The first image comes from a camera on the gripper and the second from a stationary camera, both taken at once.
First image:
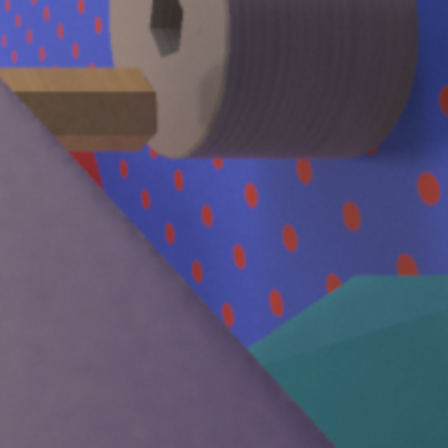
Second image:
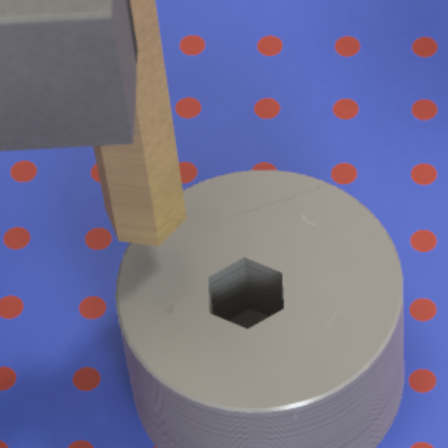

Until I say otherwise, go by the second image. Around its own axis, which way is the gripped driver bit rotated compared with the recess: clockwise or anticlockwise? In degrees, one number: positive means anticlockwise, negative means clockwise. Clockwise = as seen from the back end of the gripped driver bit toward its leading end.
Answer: 17
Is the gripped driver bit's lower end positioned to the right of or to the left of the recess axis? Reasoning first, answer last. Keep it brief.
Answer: Leading end at x=146, y=216, recess at x=246, y=292
Gap along the axis ≈ 6.5 mm
Pushed straight in, it lands at x=151, y=246
Its miss has a component of 87.0 px to the left
Scale that way ≈ 8.49 px/mm
Offset = 87.0 / 8.49 = 10.2 mm
So: left
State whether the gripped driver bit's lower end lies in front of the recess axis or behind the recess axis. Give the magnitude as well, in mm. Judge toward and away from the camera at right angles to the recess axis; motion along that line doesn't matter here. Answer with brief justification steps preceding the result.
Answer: The second image: leading end at x=146, y=216, recess at x=246, y=292
The first image: leading end at x=143, y=109, recess at x=165, y=20
Let g be the gap along the axis, d the offset away from the second image's camera, and s the offset to the right in the second image
s ≈ -10.2 mm
In the second image it looks 10.1 mm out along the axis: 0.53 g + 0.85 d + 0.03 s = 10.1
In the first image it looks 2.7 mm out along the axis: 0.92 g + 0.09 d + 0.39 s = 2.7
Solving: g = 6.5 mm, d = 8.2 mm
So: behind, 8.2 mm
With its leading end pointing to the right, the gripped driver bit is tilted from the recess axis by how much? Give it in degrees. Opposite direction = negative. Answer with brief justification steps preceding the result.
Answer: Leading end at x=146, y=216
10 mm back along its center line: x=138, y=167
If it were straight, that would be at x=138, y=167
The difference has a component of 0.0 px to the left
At about 8.88 px/mm, that's 0.0 / 8.88 = 0.0 mm
Its back end leans asin(0.0 / 10) = 0° that way
So: 0
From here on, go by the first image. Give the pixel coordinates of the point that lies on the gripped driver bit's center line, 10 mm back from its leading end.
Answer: x=57, y=109
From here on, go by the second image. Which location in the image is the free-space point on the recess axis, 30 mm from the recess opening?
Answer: x=229, y=145
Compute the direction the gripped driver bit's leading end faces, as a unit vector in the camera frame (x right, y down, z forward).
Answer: [-0.02, 0.50, 0.86]
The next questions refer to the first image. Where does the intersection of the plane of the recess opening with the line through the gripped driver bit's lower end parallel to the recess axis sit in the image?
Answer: x=199, y=109
